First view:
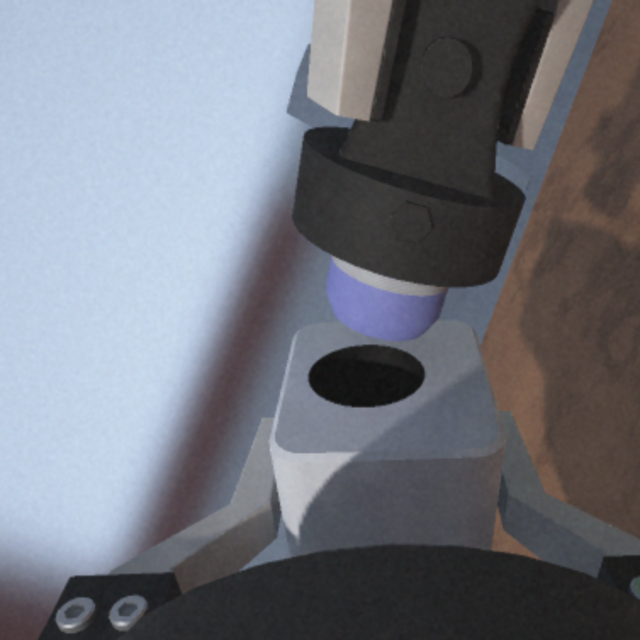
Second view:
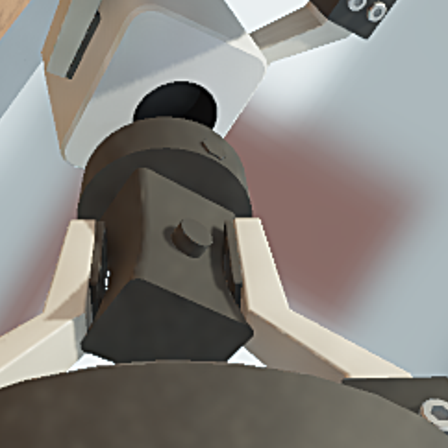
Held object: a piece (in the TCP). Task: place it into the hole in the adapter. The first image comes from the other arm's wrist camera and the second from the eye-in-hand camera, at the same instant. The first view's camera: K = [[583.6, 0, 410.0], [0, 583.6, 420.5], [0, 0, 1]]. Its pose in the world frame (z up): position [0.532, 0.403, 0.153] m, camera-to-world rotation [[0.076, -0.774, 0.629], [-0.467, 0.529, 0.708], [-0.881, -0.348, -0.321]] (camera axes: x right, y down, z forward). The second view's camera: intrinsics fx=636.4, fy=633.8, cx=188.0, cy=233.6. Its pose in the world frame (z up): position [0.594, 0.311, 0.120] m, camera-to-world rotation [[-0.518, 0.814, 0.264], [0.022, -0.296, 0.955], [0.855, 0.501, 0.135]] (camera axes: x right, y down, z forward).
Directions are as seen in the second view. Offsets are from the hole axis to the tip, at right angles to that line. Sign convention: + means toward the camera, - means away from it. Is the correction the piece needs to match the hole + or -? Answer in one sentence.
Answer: The correction is +.

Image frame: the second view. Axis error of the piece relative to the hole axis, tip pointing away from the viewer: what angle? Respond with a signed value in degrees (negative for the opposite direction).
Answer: 11

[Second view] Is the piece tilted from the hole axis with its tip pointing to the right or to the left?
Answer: right

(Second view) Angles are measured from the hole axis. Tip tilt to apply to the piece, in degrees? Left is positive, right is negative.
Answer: +10°
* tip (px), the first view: [379, 315]
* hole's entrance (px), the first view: [366, 373]
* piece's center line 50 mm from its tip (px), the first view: [448, 40]
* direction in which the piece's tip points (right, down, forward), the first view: [-0.25, 0.79, 0.56]
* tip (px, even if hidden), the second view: [164, 155]
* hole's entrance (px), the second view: [175, 120]
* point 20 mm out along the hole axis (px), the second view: [194, 163]
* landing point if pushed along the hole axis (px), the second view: [155, 134]
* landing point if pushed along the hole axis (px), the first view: [380, 358]
